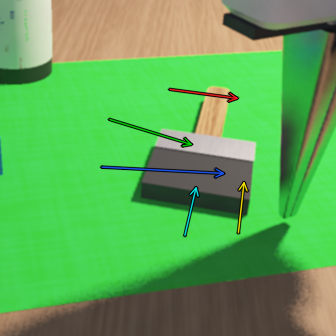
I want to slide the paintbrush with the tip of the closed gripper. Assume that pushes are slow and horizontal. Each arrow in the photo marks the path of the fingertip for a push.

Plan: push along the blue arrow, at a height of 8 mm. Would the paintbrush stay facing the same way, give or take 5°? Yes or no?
No
